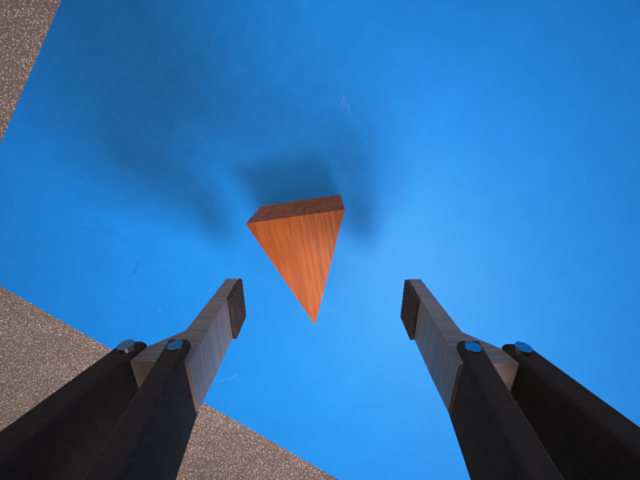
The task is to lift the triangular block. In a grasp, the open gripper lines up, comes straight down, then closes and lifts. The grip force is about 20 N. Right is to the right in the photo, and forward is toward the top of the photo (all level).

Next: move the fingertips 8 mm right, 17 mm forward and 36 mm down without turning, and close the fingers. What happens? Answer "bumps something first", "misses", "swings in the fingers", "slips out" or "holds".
bumps something first

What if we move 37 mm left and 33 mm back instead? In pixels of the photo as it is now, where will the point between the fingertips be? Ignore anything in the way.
[252, 352]

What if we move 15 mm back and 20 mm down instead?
[323, 300]
